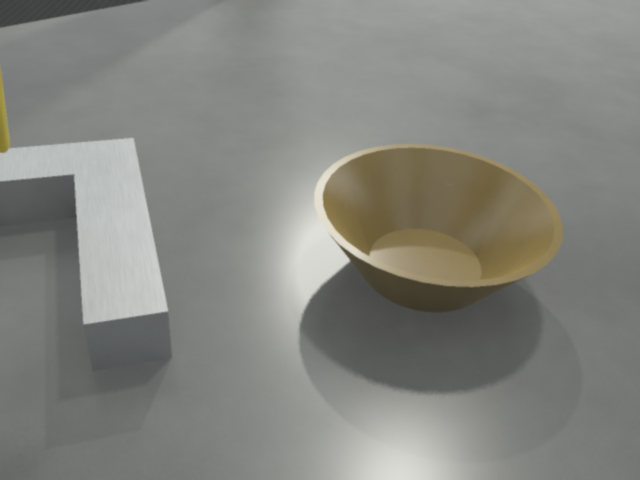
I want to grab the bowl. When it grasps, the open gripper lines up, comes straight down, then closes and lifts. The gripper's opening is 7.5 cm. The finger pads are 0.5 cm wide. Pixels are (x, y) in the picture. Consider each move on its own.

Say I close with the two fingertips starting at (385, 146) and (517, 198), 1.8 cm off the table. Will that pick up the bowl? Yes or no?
No

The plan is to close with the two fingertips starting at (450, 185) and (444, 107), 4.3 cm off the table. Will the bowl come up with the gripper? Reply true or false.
false
